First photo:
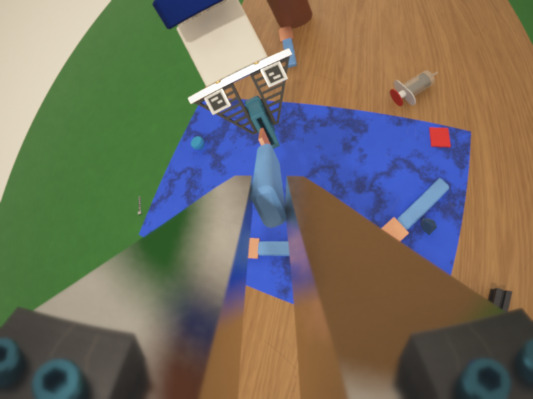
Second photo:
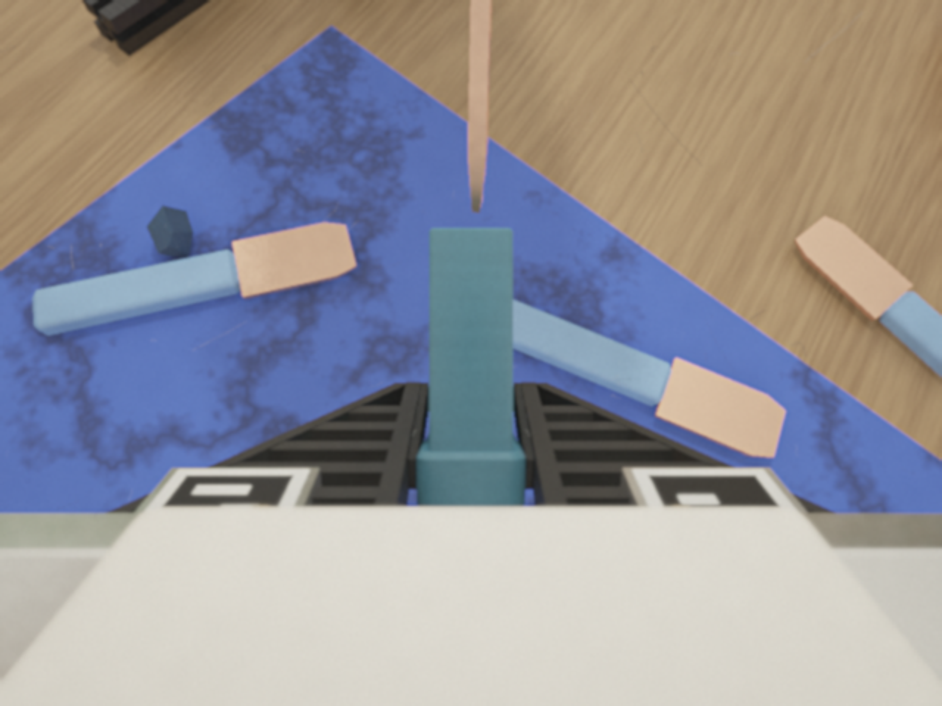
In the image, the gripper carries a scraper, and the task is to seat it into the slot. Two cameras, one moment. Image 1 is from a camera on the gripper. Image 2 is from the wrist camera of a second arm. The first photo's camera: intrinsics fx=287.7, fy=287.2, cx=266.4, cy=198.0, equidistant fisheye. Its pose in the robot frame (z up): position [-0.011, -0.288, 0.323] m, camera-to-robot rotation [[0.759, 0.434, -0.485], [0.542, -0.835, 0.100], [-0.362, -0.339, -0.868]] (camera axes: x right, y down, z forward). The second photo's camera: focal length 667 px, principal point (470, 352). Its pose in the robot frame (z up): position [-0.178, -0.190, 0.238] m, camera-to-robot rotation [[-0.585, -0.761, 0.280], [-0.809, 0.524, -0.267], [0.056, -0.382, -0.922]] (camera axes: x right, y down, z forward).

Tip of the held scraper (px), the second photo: (477, 204)
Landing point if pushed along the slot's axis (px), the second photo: (477, 251)

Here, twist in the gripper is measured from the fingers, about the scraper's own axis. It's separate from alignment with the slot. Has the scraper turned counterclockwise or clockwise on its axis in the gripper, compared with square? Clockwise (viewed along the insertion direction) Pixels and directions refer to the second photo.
Counterclockwise

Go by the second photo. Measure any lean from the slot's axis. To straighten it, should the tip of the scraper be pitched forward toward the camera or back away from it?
The tip should be pitched forward toward the camera.

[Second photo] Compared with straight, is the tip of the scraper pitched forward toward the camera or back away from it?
The tip is pitched back away from the camera.
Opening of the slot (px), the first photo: (265, 132)
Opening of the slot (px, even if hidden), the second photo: (471, 247)
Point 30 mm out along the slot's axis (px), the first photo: (272, 151)
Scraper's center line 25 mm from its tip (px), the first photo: (268, 149)
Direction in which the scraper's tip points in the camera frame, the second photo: [-0.02, 0.95, 0.33]
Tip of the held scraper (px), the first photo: (268, 141)

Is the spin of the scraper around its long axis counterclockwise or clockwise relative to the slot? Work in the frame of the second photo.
Clockwise

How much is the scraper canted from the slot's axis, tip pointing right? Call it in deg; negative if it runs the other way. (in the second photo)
-1
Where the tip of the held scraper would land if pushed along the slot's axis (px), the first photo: (266, 137)

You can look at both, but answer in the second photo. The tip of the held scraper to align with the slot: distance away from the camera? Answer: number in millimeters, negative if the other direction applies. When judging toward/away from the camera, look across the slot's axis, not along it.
-4.2

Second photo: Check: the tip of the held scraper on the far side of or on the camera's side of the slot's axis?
Far side
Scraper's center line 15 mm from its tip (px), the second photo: (479, 101)
